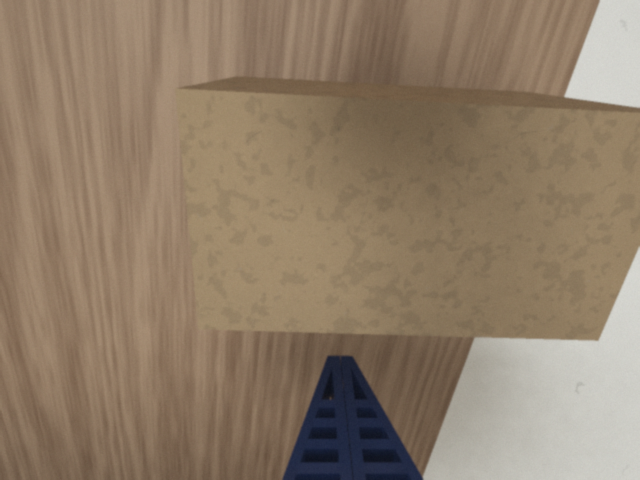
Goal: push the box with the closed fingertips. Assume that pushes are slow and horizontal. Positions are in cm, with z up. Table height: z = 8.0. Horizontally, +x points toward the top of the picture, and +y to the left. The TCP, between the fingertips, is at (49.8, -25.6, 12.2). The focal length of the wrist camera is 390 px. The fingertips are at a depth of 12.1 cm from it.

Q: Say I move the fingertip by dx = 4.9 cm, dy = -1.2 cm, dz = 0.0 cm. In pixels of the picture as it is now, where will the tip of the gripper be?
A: (389, 224)

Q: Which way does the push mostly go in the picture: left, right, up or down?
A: up

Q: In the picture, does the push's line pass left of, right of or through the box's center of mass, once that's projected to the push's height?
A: Through it

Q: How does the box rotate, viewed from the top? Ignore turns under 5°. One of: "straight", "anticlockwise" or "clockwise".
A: straight

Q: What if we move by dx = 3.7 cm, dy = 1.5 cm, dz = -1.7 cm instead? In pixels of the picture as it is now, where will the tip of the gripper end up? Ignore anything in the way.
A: (288, 238)

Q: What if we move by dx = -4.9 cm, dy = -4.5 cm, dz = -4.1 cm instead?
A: (428, 384)
